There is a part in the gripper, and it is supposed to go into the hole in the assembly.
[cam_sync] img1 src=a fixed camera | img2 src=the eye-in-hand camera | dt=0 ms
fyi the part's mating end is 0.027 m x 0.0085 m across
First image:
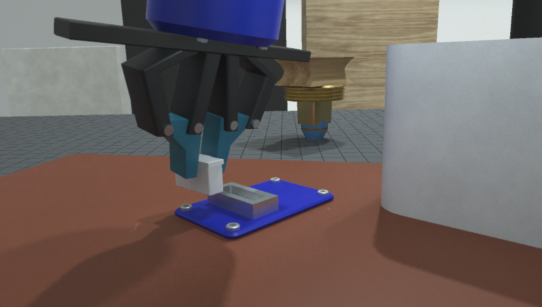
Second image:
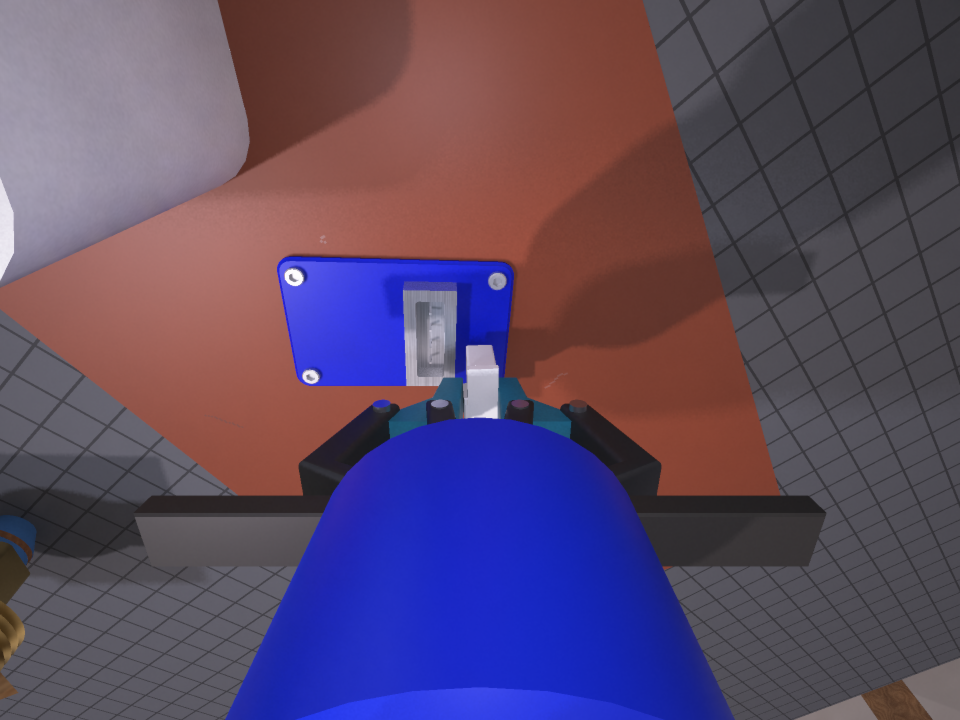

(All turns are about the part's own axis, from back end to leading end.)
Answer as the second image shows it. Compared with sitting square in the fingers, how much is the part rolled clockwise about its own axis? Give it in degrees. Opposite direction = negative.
0.0
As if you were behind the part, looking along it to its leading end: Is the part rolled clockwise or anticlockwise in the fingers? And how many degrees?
0.0 degrees
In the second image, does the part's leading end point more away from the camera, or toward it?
away
